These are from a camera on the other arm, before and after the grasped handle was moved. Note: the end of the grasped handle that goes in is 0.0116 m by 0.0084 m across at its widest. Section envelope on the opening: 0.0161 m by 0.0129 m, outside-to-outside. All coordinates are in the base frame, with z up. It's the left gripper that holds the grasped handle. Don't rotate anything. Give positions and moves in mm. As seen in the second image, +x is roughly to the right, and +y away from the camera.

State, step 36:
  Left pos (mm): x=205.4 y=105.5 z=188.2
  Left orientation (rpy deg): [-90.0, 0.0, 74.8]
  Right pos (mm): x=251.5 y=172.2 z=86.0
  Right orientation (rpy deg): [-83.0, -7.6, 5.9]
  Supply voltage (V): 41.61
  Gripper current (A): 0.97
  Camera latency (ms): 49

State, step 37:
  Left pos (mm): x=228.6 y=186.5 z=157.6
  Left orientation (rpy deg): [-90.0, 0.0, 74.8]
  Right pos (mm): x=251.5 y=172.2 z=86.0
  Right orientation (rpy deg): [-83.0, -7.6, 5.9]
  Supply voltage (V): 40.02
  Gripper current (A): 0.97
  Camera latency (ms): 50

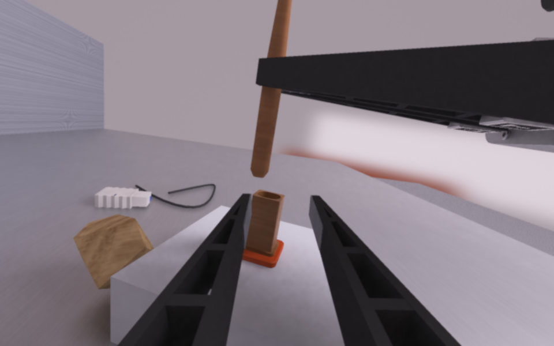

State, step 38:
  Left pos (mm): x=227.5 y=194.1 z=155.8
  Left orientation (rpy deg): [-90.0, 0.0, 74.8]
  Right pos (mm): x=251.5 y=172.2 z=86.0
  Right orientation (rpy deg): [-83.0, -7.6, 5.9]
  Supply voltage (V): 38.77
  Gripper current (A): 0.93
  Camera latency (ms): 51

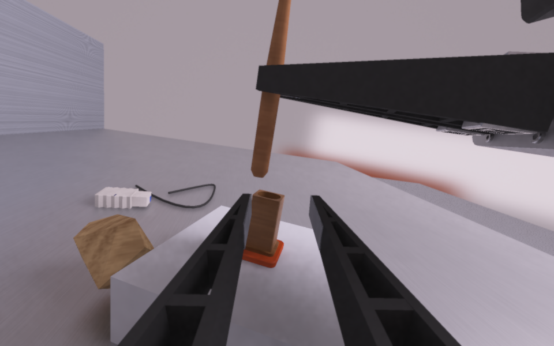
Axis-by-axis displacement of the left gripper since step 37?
x=-1.1 y=7.6 z=-1.8
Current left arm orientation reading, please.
[-90.0, 0.0, 74.8]
